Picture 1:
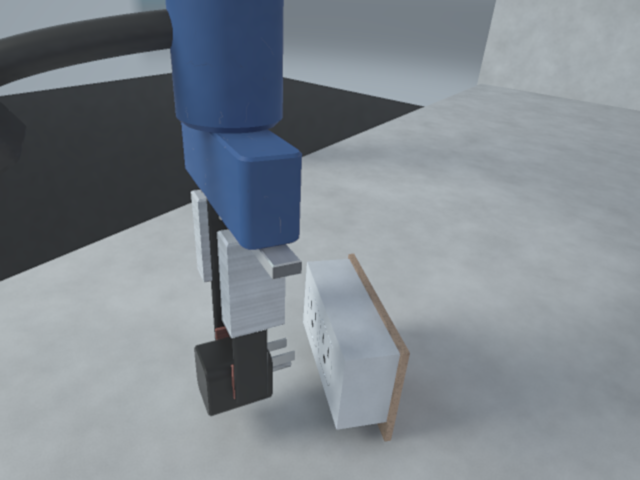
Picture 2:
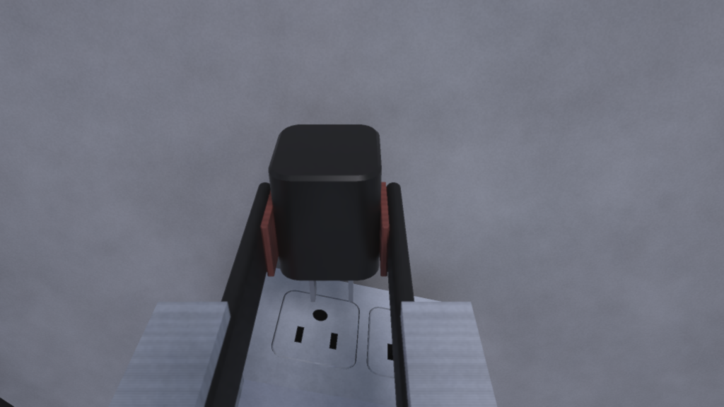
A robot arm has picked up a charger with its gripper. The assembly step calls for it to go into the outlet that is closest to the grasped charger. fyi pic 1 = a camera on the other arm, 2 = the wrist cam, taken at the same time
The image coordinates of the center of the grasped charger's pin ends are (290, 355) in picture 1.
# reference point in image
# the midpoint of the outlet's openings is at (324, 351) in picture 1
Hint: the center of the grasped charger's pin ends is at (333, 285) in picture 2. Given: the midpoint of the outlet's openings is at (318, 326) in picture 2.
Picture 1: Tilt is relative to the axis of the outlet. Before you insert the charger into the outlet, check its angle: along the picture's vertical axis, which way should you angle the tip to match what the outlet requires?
Down
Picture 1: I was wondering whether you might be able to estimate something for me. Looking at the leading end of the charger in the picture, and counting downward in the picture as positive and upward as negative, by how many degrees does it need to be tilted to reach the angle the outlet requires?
+9°
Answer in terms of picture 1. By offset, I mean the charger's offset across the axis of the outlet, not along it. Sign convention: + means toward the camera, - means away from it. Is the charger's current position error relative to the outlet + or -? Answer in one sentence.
The error is -.
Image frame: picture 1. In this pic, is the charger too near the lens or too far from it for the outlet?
Too far
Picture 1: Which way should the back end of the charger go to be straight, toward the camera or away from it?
Away from the camera, by 9°.
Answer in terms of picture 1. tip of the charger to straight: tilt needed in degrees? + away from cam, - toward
-9°
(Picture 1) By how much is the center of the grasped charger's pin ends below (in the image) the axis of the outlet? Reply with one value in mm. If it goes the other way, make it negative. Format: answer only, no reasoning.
-0.5
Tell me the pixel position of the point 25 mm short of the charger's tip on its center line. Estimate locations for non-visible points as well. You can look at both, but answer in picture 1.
(251, 366)
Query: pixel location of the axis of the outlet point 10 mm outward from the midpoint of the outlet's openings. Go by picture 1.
(309, 353)
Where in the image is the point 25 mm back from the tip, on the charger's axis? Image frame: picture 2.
(330, 228)
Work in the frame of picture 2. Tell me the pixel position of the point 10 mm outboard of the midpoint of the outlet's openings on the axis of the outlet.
(323, 308)
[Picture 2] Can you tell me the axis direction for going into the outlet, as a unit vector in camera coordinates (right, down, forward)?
[-0.22, 0.80, 0.55]
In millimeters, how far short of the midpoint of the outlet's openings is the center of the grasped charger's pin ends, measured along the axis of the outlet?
21.3 mm
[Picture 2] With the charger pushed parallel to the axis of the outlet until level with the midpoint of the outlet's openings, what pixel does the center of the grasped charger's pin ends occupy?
(322, 326)
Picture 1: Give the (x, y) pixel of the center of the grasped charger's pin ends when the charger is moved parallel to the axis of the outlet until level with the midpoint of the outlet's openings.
(324, 351)
